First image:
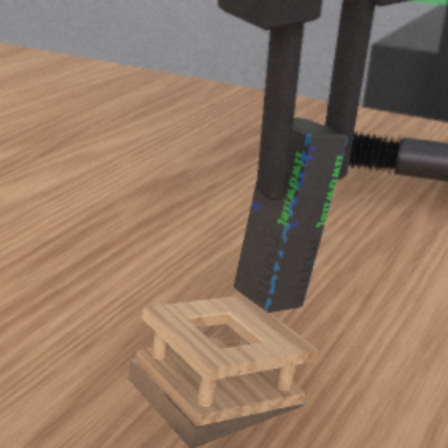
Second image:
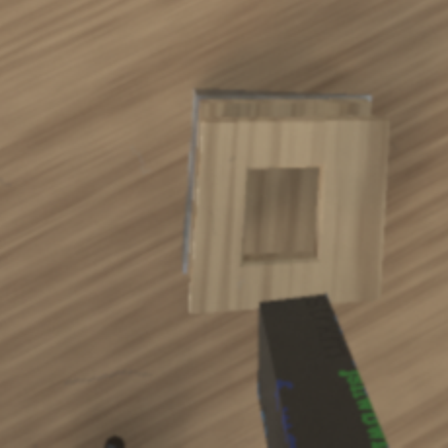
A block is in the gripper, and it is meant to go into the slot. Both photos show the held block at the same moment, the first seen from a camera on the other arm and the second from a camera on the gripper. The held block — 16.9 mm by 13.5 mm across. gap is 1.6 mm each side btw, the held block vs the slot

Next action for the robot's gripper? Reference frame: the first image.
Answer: Twist the block 3° clockwise, as seen from its rear end. Move the block 10.7 mm left and 12.5 mm farther from the camera. Then guide it straight in.
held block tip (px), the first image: [267, 298]
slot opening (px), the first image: [224, 329]
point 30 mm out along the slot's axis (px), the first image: [243, 243]
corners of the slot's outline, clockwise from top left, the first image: [187, 317], [228, 312], [263, 341], [220, 347]
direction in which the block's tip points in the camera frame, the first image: [-0.17, 0.87, 0.47]
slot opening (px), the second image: [283, 214]
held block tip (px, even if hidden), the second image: [291, 339]
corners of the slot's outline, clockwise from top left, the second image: [249, 169], [323, 167], [317, 259], [242, 263]
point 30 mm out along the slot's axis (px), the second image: [307, 278]
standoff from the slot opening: 19.3 mm
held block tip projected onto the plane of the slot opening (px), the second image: [278, 291]
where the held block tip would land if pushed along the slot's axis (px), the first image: [253, 354]
